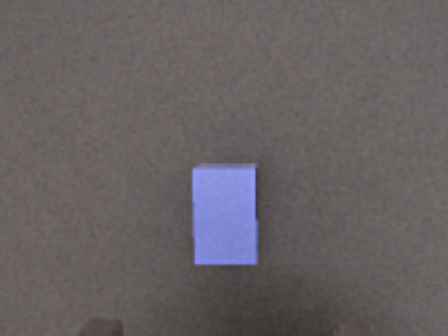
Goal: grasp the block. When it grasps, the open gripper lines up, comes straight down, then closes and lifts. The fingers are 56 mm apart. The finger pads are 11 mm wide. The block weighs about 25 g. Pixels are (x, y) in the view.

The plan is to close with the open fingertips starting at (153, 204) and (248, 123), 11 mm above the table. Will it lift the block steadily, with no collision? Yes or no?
No
